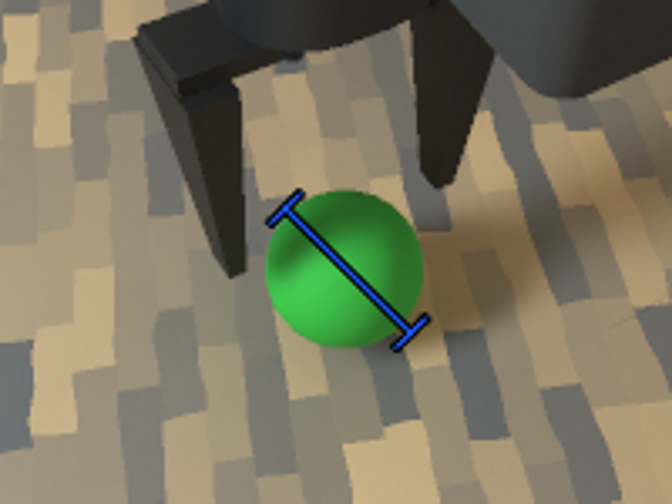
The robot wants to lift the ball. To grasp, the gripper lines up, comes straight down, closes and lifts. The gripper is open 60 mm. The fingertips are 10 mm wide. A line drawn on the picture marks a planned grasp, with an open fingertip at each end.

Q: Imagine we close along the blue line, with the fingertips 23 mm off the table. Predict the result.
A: It's held firmly, and lifts cleanly.
